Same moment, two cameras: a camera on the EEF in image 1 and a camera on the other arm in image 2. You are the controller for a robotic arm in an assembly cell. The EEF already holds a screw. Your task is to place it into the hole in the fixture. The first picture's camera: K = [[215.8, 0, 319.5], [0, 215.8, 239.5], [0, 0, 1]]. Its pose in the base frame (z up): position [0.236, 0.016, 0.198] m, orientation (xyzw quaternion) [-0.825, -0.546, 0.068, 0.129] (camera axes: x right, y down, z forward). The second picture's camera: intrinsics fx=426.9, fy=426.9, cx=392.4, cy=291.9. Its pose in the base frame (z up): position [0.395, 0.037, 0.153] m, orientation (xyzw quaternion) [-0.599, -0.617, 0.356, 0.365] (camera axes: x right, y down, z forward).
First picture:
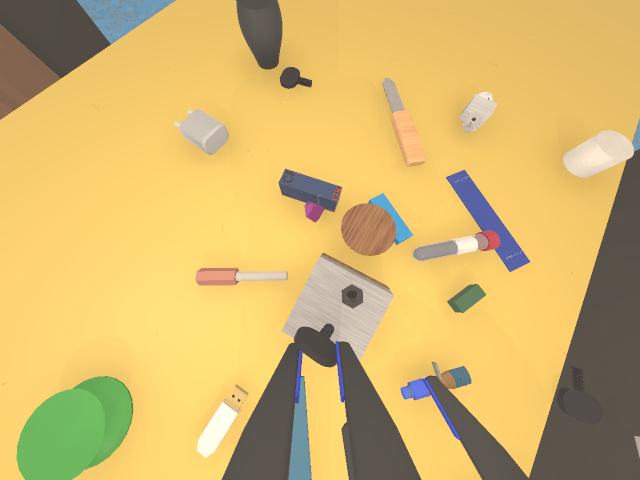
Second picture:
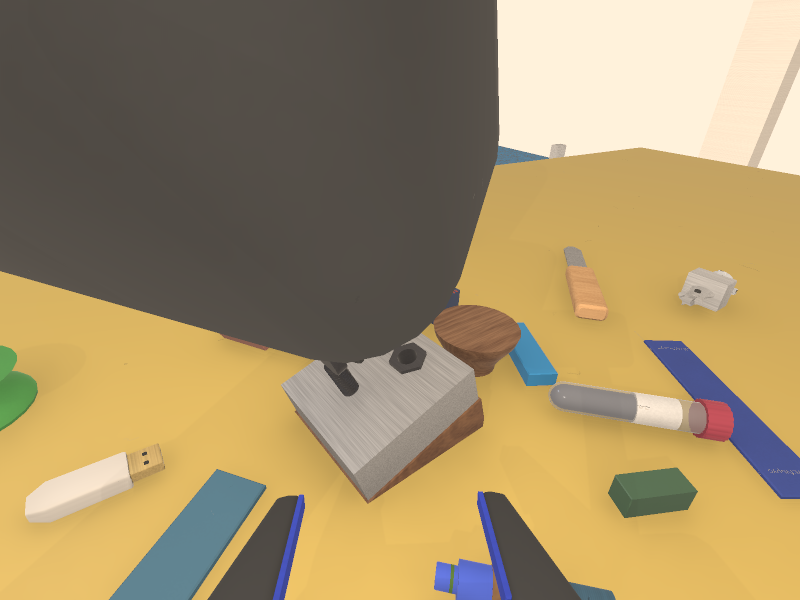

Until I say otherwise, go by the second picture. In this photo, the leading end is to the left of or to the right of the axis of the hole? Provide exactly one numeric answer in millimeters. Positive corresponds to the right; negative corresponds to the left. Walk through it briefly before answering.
Leading end at (351, 389), hole at (407, 356)
Gap along the axis ≈ 0.9 mm
Pushed straight in, it lands at (351, 390)
Its miss has a component of 64.2 px to the left
Scale that way ≈ 2.3 px/mm
Offset = 64.2 / 2.3 = 27.9 mm
Final answer: -27.9
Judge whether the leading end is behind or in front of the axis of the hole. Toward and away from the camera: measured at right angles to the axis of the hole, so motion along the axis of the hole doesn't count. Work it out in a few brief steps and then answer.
The second picture: leading end at (351, 389), hole at (407, 356)
The first picture: leading end at (329, 328), hole at (352, 296)
Let g be the gap along the axis, d the offset away from the second picture's camera, and s the offset to the right in the second picture
s ≈ -27.9 mm
In the second picture it looks -6.5 mm out along the axis: 0.68 g + 0.73 d + 0.08 s = -6.5
In the first picture it looks 20.4 mm out along the axis: 0.24 g - 0.82 d - 0.53 s = 20.4
Solving: g = 0.8 mm, d = -6.6 mm
Final answer: in front
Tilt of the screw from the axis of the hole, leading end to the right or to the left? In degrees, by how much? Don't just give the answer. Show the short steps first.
Leading end at (351, 389)
10 mm back along its center line: (340, 374)
If it were straight, that would be at (344, 374)
The difference has a component of 4.0 px to the left
At about 2.45 px/mm, that's 4.0 / 2.45 = 1.6 mm
Its back end leans asin(1.6 / 10) = 9° that way, so its leading end points to the right
Final answer: right, 9 deg
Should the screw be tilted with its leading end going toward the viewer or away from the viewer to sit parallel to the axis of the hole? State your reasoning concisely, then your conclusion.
Leading end at (351, 389)
10 mm back along its center line: (340, 374)
If it were straight, that would be at (344, 374)
The difference has a component of 2.2 px away from the viewer
At about 1.78 px/mm, that's 2.2 / 1.78 = 1.2 mm
Its back end leans asin(1.2 / 10) = 7° that way, so its leading end points toward the viewer
Final answer: away
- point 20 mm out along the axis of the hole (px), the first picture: (353, 304)
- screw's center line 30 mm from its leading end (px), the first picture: (315, 348)
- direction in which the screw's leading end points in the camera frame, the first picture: [0.31, 0.00, 0.95]
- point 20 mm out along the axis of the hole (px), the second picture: (397, 325)
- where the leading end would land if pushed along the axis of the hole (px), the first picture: (329, 328)
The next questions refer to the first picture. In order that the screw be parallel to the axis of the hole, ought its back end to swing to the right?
yes
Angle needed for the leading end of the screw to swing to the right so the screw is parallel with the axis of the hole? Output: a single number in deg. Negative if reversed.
-12
